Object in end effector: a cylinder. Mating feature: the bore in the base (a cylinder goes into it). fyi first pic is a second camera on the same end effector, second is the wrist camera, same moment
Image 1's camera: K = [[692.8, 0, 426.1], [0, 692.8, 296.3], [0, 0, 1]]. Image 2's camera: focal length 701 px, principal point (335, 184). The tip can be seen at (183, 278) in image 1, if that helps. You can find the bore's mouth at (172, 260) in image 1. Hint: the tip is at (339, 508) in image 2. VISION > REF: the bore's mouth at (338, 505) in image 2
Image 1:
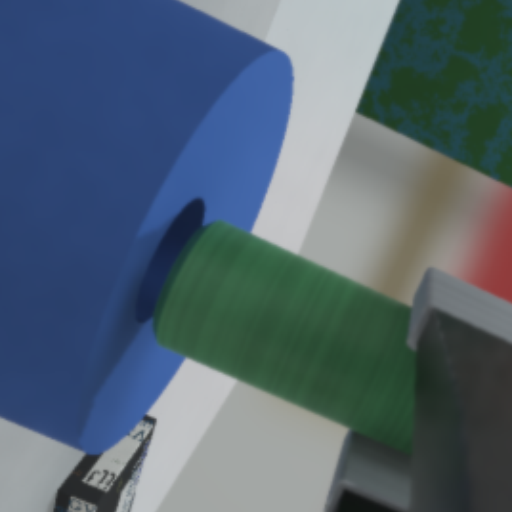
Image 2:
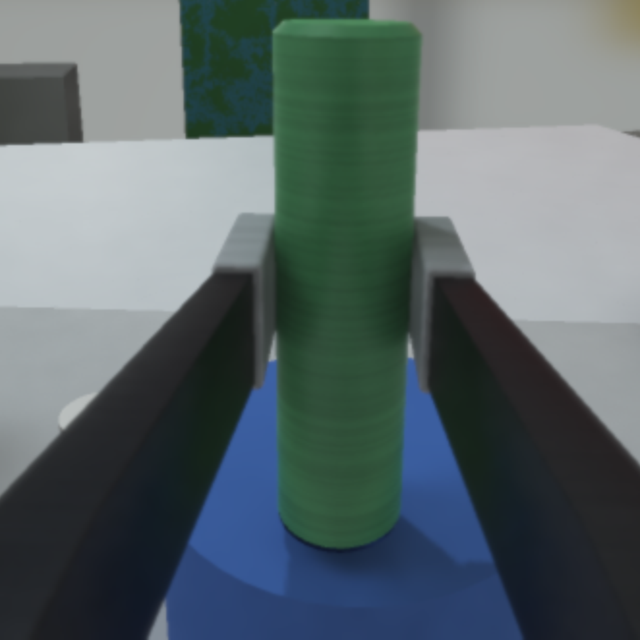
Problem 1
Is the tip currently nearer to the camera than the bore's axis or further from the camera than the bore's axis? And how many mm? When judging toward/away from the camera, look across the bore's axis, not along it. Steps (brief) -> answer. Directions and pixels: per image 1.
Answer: Image 1: tip at (183, 278), bore at (172, 260)
Image 2: tip at (339, 508), bore at (338, 505)
Let g be the gap along the axis, d the offset away from image 1's camera, and s the offset downward in image 1
s ≈ 2.4 mm
In image 1 it looks 3.4 mm out along the axis: 0.97 g + 0.24 d = 3.4
In image 2 it looks -0.5 mm out along the axis: 0.77 g + 0.6 d - 0.23 s = -0.5
Solving: g = 5.1 mm, d = -6.5 mm
So: nearer, 6.5 mm
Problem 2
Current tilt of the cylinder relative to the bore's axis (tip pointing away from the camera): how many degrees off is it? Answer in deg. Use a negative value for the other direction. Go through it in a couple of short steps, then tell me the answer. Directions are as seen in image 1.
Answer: If it were straight, the cylinder would be seen about 77° from end-on
It's seen about 77° from end-on
Its back end leans 77 - 77 = 0°
So: 0
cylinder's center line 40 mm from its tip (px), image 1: (366, 360)
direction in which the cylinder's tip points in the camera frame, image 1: [-0.90, -0.42, -0.10]
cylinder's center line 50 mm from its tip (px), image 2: (342, 304)
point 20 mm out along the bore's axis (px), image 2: (340, 432)
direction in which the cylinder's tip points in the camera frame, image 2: [-0.01, 0.96, 0.27]
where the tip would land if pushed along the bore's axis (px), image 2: (338, 526)
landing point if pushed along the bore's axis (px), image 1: (159, 268)
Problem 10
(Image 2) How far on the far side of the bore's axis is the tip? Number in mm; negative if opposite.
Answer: -6.6
